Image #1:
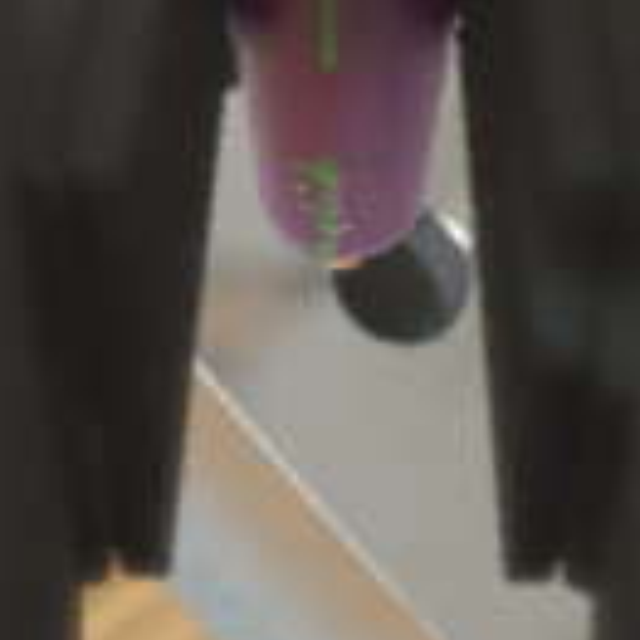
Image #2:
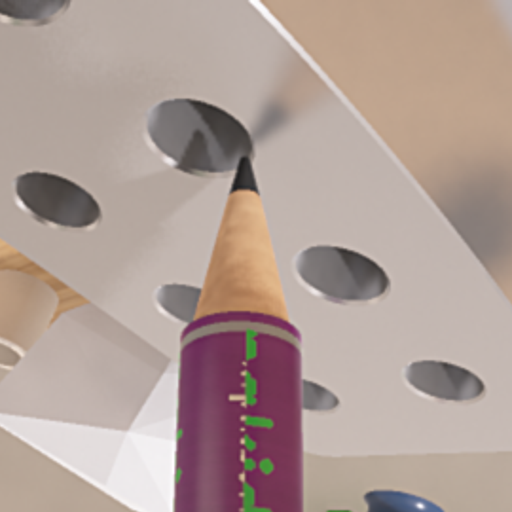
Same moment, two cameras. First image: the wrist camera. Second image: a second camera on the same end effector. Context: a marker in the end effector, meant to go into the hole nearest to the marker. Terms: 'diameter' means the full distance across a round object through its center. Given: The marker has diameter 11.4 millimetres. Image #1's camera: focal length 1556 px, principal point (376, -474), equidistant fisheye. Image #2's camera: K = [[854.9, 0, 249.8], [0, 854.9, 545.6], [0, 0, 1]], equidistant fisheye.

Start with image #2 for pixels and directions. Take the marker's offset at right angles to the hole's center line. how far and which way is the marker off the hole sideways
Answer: 5.5 mm right
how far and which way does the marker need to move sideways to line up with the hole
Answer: 5.5 mm left
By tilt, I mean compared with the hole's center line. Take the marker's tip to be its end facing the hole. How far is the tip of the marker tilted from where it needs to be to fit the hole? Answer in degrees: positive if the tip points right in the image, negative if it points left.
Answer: -15.1°
